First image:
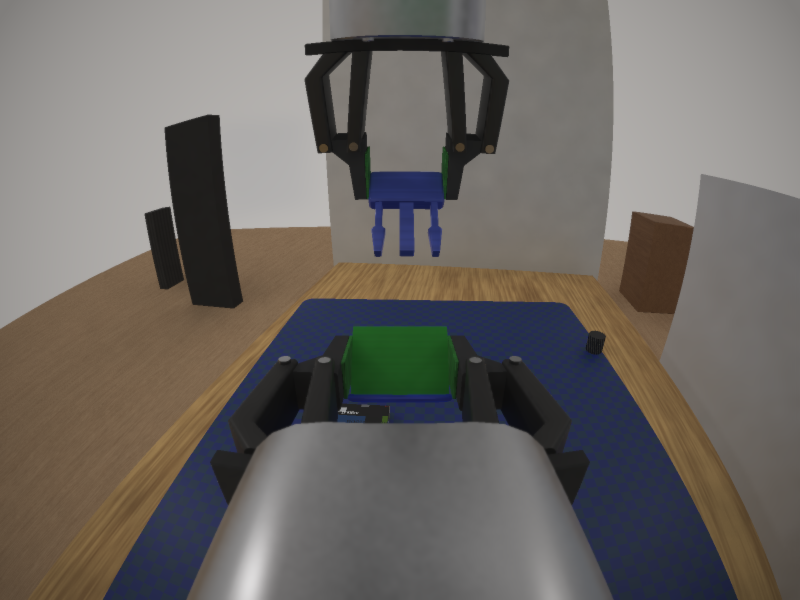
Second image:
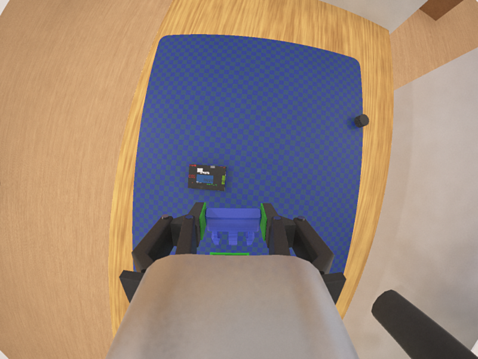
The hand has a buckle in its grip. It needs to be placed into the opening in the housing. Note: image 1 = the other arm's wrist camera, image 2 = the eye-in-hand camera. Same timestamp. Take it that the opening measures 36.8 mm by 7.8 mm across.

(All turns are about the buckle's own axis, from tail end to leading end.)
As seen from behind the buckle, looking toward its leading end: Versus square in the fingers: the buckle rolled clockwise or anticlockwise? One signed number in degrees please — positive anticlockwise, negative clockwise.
0
